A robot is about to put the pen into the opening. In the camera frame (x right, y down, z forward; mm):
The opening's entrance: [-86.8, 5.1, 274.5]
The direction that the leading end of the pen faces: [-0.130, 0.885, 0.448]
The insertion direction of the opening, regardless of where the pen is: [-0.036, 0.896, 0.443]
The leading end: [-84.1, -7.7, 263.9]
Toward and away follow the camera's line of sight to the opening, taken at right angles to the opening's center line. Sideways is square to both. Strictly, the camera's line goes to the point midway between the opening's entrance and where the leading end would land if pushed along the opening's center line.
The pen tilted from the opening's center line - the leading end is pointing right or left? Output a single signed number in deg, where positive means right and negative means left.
-5

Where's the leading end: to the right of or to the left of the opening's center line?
Right

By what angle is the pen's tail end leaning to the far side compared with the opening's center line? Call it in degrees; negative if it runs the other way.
-2

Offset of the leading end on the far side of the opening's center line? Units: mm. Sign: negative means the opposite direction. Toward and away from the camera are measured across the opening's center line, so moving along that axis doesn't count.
-4.3
